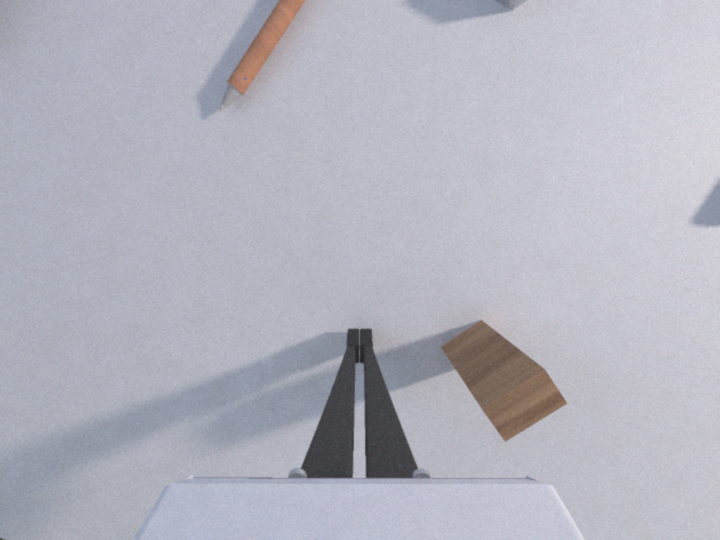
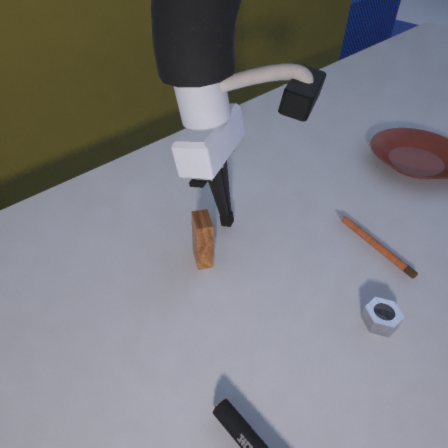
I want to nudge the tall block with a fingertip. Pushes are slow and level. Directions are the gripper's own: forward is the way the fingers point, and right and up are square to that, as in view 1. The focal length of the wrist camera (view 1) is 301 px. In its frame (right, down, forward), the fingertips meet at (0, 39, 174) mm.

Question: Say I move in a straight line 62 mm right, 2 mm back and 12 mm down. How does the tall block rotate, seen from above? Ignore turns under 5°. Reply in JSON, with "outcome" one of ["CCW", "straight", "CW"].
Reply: {"outcome": "CCW"}

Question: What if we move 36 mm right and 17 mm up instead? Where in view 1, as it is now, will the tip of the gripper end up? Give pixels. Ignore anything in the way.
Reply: (424, 312)

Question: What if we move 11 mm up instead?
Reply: (359, 321)
